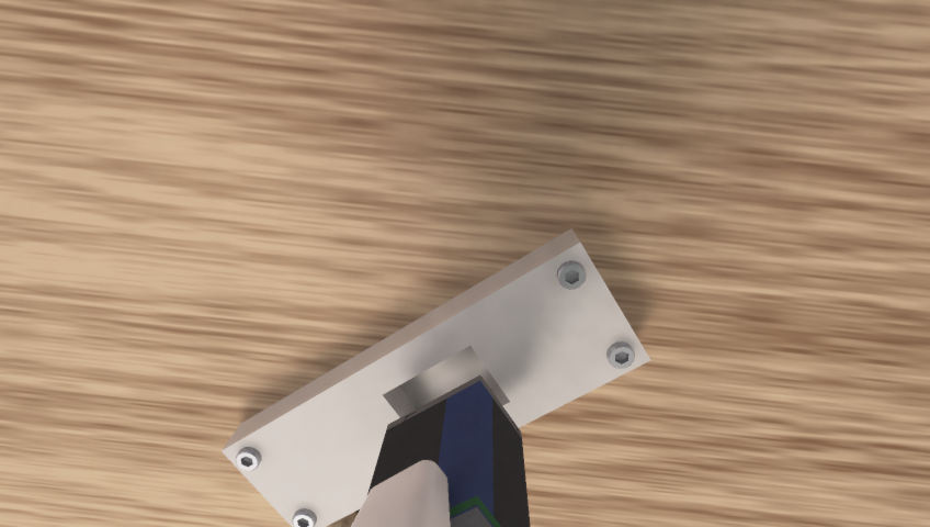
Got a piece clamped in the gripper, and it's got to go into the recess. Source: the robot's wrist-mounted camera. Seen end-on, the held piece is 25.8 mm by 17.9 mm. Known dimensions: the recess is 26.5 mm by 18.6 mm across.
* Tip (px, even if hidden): [454, 426]
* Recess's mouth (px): [446, 398]
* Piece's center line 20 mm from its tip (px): [448, 487]
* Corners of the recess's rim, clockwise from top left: [382, 395], [470, 345], [510, 401], [423, 447]
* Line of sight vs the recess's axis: 33°
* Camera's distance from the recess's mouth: 13.7 cm
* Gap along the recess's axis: 9.5 mm
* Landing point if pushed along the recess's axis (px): [456, 403]
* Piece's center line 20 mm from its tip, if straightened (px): [449, 487]

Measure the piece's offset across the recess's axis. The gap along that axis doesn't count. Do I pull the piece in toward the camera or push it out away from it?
Pull it in toward the camera, 1.2 mm.

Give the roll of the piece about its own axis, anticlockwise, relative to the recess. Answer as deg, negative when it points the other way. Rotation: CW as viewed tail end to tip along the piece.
0
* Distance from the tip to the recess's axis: 3.0 mm
